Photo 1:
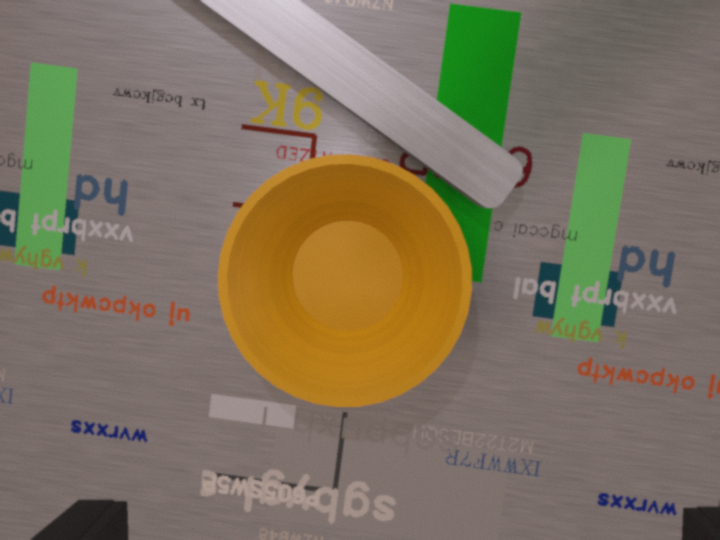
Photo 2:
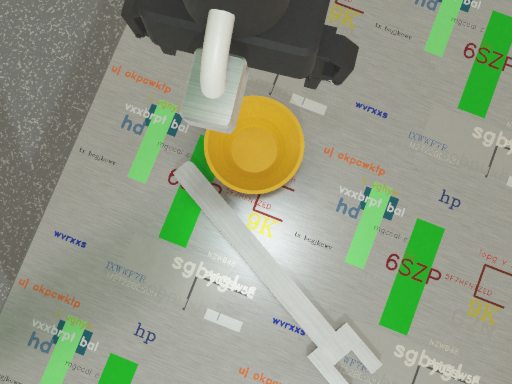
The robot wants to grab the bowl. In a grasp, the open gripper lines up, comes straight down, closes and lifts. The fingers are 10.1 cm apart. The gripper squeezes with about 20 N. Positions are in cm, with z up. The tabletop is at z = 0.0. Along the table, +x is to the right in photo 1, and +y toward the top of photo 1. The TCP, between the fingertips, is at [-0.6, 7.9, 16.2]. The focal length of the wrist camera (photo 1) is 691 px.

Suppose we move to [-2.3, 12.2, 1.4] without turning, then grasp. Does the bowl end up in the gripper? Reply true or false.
true

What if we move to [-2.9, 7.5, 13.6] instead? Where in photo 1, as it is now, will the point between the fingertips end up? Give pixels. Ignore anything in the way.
[295, 501]
